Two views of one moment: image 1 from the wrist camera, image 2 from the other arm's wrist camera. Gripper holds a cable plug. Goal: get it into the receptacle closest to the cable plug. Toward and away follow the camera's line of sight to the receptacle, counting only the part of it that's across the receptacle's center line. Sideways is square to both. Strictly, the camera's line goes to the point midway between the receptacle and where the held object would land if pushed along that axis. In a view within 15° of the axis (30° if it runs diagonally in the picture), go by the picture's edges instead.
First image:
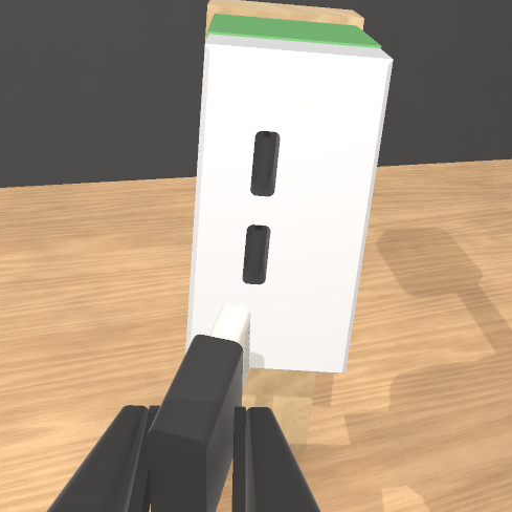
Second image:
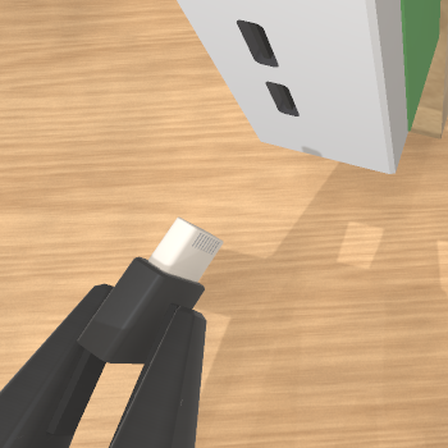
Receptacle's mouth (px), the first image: (256, 255)
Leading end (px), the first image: (235, 339)
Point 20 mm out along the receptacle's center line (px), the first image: (257, 299)
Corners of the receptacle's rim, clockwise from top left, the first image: (247, 224), (271, 225), (265, 285), (241, 283)
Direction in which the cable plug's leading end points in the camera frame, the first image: [0.24, -0.34, 0.91]
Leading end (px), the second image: (202, 229)
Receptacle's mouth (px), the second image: (283, 99)
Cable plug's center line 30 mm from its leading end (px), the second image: (124, 345)
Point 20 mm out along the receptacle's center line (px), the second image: (255, 167)
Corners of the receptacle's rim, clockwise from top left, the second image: (263, 80), (287, 85), (300, 117), (279, 112)
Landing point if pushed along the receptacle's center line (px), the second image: (262, 89)
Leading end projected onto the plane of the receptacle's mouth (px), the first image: (238, 241)
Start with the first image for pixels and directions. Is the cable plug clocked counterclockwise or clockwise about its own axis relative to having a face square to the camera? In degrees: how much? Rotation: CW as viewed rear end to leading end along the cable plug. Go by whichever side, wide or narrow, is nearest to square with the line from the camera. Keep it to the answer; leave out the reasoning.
Counterclockwise, 16°
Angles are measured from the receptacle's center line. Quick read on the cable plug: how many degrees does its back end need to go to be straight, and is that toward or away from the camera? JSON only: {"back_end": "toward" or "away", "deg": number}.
{"back_end": "toward", "deg": 4}
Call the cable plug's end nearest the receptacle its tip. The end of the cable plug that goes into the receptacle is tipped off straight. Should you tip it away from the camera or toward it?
away
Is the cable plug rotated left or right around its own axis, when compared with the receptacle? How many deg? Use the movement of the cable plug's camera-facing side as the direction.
Left, 3°
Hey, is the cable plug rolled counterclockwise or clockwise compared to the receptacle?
Counterclockwise
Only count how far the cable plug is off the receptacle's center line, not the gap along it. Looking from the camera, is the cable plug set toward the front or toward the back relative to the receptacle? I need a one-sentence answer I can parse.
It is set toward the front.
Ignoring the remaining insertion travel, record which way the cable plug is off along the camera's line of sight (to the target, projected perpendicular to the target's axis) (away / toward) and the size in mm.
Toward, 3.9 mm
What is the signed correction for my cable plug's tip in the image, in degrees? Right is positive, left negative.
-15°
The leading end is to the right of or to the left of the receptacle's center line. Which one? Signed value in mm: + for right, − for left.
-4.7
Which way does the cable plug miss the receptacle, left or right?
left
